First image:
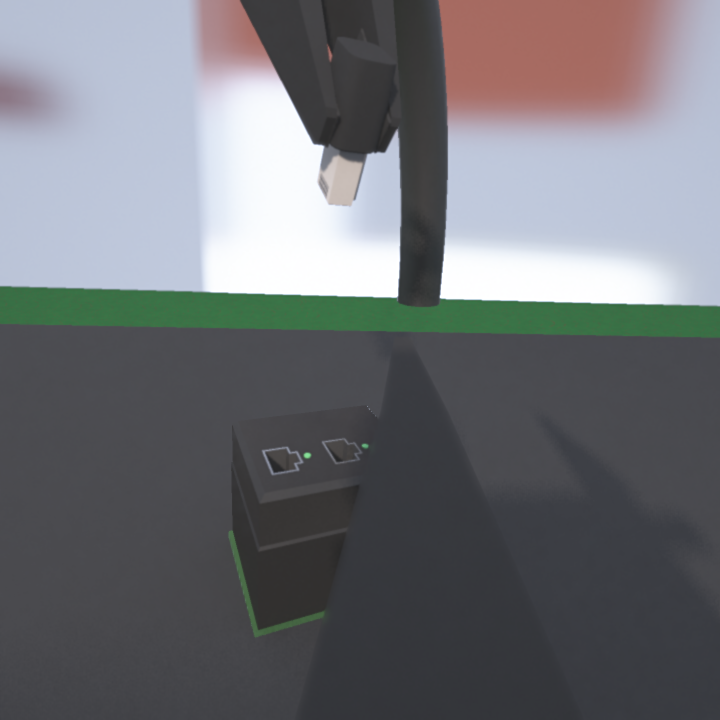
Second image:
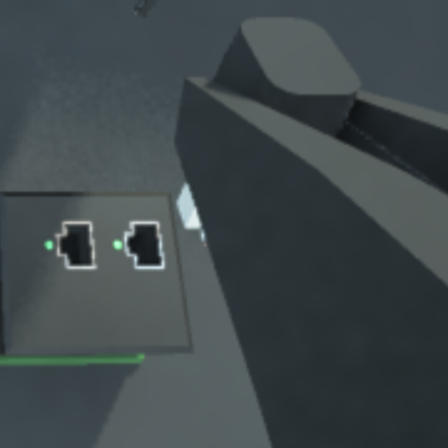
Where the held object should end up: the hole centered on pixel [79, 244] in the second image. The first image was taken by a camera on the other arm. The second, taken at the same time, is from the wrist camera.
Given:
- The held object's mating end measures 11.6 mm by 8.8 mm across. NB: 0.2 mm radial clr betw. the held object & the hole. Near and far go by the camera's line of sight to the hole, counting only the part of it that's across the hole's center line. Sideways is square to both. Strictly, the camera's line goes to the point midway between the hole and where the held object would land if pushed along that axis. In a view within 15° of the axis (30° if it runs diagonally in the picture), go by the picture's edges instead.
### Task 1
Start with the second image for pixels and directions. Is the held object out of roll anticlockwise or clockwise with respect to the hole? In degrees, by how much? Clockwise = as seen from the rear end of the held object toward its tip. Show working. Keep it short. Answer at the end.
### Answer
Across its tip, its midline runs from (187, 216) to (240, 216)
Matched to the hole, that would run from (187, 216) to (240, 215)
So it's rolled about 1° clockwise
Answer: clockwise, 1°
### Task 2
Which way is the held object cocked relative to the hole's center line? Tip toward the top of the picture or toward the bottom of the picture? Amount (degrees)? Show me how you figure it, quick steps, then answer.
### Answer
Tip at (214, 216)
30 mm back along its center line: (283, 80)
If it were straight, that would be at (320, 165)
The difference has a component of 93.3 px toward the top of the picture
At about 8.43 px/mm, that's 93.3 / 8.43 = 11.1 mm
Its rear end leans asin(11.1 / 30) = 22° that way, so its tip points toward the bottom of the picture
Answer: down, 22°
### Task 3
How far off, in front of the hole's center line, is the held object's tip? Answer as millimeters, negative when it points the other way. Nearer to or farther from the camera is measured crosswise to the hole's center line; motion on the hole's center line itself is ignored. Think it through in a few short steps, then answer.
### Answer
The second image: tip at (214, 216), hole at (79, 244)
The first image: tip at (333, 194), hole at (340, 450)
Let g be the gap along the axis, d the offset away from the second image's camera, and s the offset downward in the second image
s ≈ 8.5 mm
In the second image it looks 20.8 mm out along the axis: 0.27 g + 0.96 d - 0.08 s = 20.8
In the first image it looks 67.2 mm out along the axis: 0.84 g - 0.42 d + 0.34 s = 67.2
Solving: g = 76.9 mm, d = 0.7 mm
Answer: -0.7
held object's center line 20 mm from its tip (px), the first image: (351, 118)
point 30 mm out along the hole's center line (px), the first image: (347, 363)
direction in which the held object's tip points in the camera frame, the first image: [-0.25, 0.69, 0.68]
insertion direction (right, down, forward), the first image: [-0.08, 0.92, 0.37]
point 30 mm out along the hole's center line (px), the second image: (107, 225)
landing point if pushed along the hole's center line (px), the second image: (97, 271)
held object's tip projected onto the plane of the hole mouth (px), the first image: (319, 440)
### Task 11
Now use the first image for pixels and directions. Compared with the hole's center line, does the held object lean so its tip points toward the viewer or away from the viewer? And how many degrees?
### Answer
away, 22°
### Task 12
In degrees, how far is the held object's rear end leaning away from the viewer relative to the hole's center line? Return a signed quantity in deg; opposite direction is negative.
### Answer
-22
